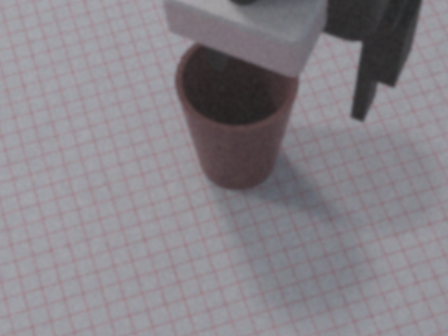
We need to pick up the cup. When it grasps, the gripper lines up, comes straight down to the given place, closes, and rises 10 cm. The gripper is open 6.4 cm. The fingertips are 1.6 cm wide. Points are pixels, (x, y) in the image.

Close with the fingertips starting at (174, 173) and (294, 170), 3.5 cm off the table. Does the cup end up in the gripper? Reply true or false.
false
